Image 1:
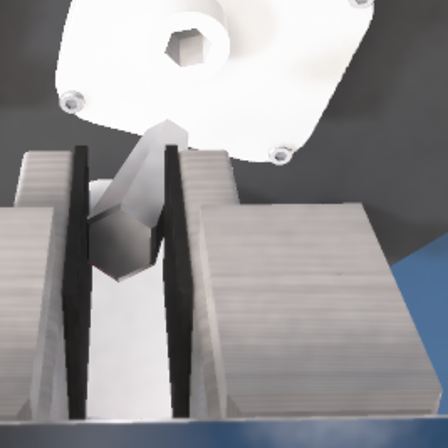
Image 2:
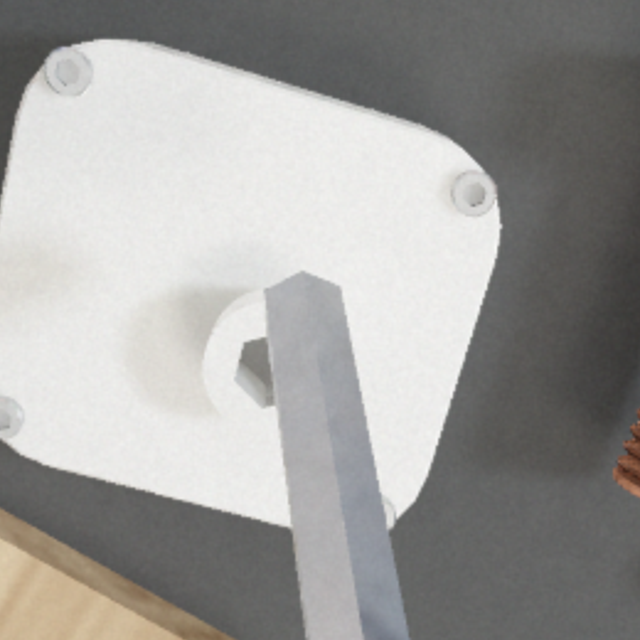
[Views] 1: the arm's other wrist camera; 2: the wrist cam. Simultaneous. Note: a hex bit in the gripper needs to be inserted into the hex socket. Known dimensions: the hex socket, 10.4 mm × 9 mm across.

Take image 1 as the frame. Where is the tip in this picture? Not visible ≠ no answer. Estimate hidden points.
(167, 142)

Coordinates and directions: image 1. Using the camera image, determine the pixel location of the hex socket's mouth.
(188, 48)

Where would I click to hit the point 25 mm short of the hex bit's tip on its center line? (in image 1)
(155, 167)

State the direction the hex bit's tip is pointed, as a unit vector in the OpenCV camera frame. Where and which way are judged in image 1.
[0.12, -0.10, 0.99]

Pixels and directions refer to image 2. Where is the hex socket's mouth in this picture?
(272, 370)

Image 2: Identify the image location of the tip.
(302, 302)

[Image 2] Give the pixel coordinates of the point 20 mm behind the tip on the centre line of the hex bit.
(322, 426)

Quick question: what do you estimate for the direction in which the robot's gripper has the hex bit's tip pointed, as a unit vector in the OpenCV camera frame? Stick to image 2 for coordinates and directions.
[-0.15, -0.75, 0.65]

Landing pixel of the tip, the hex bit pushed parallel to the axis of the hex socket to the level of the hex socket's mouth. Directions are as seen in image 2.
(304, 276)

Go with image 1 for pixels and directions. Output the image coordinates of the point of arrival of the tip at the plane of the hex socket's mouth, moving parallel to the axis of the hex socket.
(166, 93)

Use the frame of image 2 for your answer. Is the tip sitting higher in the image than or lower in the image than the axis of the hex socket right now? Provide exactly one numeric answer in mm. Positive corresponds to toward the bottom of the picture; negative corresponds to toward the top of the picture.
-11.9

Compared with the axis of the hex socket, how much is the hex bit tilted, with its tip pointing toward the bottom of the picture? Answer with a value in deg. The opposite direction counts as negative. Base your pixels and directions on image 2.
-28

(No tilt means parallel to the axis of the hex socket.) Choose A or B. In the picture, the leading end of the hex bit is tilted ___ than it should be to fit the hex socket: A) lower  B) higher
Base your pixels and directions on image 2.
B

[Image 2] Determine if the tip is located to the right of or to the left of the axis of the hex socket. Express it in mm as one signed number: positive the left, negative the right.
-4.4

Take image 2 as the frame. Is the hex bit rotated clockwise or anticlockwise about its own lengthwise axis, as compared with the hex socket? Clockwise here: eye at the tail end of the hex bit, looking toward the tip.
Anticlockwise

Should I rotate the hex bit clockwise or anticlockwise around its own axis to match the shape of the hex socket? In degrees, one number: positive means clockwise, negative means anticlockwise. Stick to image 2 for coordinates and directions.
+17

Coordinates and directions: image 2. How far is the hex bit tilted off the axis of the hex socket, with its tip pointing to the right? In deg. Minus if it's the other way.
-6

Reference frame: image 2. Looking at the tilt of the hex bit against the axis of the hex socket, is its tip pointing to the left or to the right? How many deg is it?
6° left

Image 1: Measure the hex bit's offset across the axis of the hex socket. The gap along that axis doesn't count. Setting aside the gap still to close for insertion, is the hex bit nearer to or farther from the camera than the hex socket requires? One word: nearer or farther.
farther

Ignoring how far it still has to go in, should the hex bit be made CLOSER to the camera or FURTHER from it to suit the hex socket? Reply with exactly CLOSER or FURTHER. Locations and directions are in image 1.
CLOSER
